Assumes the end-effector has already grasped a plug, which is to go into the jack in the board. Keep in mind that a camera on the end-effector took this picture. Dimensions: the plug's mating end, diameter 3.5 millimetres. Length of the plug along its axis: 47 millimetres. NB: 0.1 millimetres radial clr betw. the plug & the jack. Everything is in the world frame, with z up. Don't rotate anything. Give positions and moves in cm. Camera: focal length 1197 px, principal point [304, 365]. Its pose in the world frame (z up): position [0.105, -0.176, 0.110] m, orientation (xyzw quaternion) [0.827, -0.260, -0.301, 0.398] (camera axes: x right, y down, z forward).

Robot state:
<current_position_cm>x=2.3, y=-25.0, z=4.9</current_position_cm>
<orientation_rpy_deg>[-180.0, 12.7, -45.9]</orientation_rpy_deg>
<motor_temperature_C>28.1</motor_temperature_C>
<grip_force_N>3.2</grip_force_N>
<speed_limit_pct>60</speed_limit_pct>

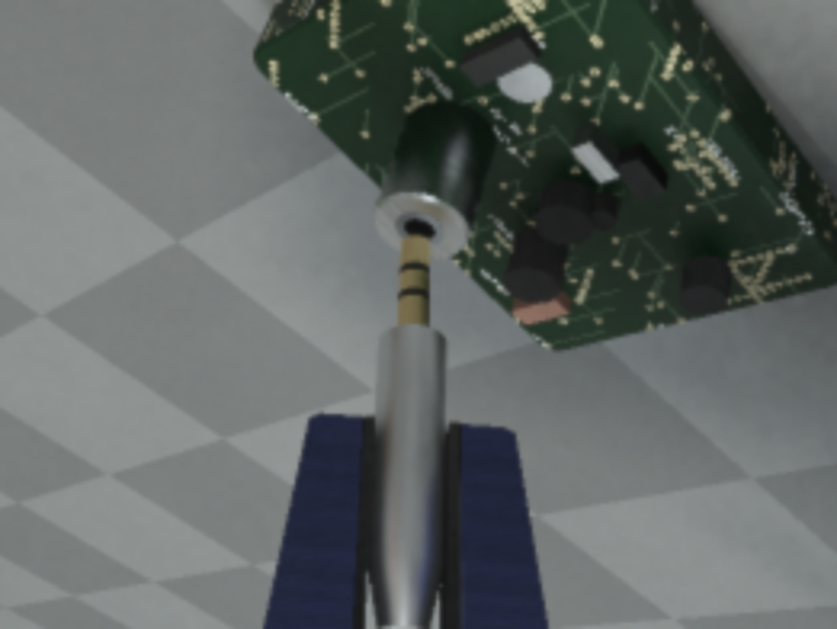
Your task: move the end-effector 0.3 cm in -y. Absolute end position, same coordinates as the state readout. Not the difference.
x=2.3, y=-25.3, z=4.9
